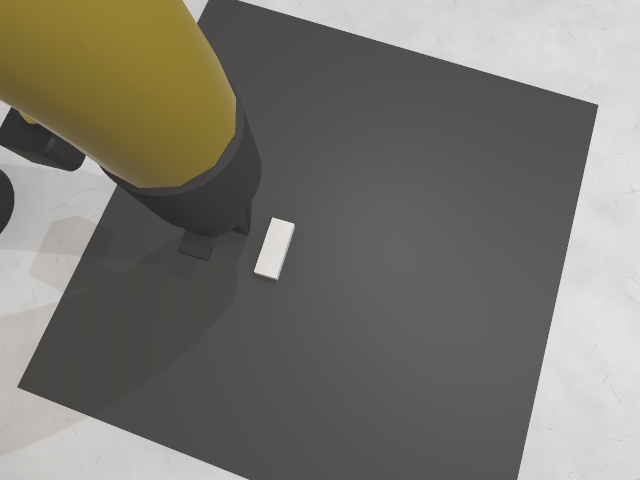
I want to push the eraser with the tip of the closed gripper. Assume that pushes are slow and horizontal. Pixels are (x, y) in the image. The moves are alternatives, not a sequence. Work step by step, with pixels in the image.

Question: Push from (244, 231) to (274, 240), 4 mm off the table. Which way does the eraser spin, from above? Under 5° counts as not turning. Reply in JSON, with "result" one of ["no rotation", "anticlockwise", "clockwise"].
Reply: Center of mass: (274, 248)
Looking along the push, its line passes 7 mm left of the center of mass.
Pushing on the left turns it clockwise.
Answer: {"result": "clockwise"}

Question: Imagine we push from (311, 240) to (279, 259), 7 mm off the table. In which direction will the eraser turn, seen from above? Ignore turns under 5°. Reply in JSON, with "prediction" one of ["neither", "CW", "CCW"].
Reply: Center of mass: (274, 248)
Looking along the push, its line passes 10 mm left of the center of mass.
Pushing on the left turns it clockwise.
Answer: {"prediction": "CW"}

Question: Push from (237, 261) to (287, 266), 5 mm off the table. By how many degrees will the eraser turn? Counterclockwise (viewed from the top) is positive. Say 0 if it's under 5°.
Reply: Center of mass: (274, 248)
Looking along the push, its line passes 14 mm right of the center of mass.
Pushing on the right turns it counterclockwise.
Answer: 53

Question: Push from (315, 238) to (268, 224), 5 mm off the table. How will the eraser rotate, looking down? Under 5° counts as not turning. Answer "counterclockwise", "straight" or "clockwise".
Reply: Center of mass: (274, 248)
Looking along the push, its line passes 19 mm right of the center of mass.
Pushing on the right turns it counterclockwise.
Answer: counterclockwise

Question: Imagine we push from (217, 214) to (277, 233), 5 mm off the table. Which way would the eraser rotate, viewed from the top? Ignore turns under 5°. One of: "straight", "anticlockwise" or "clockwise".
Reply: Center of mass: (274, 248)
Looking along the push, its line passes 14 mm left of the center of mass.
Pushing on the left turns it clockwise.
Answer: clockwise

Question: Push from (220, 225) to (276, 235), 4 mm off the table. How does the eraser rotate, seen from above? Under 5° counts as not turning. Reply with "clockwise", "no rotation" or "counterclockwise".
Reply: Center of mass: (274, 248)
Looking along the push, its line passes 12 mm left of the center of mass.
Pushing on the left turns it clockwise.
Answer: clockwise
